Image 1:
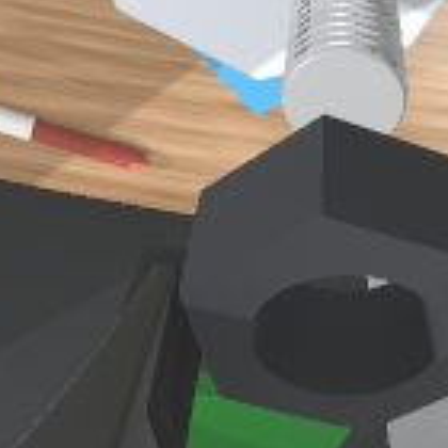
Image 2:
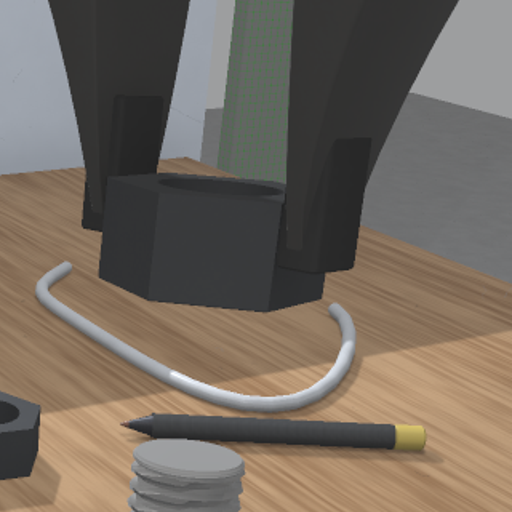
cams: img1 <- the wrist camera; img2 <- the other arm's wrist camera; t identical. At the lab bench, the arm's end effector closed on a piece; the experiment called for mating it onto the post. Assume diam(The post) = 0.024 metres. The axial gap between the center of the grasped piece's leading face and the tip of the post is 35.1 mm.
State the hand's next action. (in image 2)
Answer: It's lined up and straight, so guide it straight on.
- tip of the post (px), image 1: (344, 103)
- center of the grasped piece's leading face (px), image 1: (345, 234)
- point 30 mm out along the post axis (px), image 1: (343, 211)
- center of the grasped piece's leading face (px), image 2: (208, 288)
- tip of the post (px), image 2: (189, 454)
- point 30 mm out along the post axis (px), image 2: (204, 313)
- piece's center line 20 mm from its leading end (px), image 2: (220, 188)
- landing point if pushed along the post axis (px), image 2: (189, 454)
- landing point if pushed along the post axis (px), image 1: (345, 104)
